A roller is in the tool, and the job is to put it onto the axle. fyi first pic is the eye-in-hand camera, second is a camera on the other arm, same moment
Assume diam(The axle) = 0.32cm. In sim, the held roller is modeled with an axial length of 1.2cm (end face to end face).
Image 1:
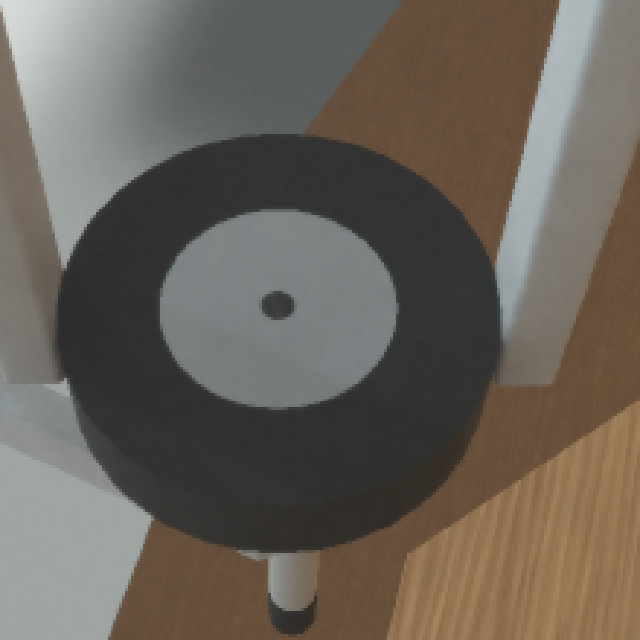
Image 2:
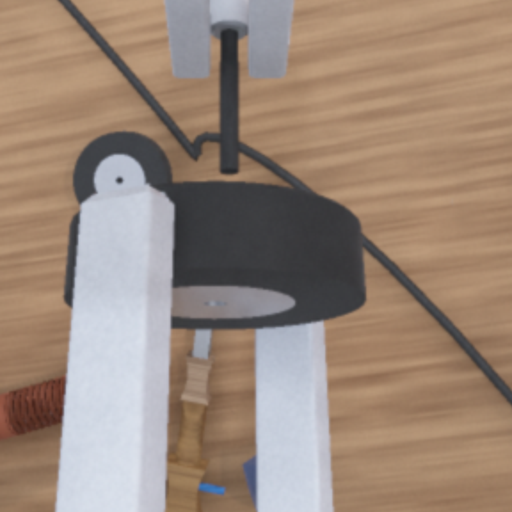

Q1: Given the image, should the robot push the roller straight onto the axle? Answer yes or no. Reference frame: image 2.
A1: No. Move the roller 2 mm to the right and 2 mm away from the viewer. Then guide it straight on.
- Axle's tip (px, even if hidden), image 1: (298, 402)
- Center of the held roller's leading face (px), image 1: (277, 365)
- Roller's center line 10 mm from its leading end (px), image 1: (277, 314)
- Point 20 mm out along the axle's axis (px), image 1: (301, 304)
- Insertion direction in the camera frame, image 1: [0.03, 0.47, 0.88]
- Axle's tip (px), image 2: (229, 171)
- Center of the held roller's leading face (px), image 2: (215, 227)
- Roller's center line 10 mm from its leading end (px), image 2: (215, 292)
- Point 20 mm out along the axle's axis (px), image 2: (229, 296)
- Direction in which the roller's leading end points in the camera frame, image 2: [0.00, -0.90, 0.44]
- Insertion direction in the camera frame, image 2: [0.00, -0.90, 0.44]
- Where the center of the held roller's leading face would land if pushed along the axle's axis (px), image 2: (216, 168)
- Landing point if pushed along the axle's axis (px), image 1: (277, 410)
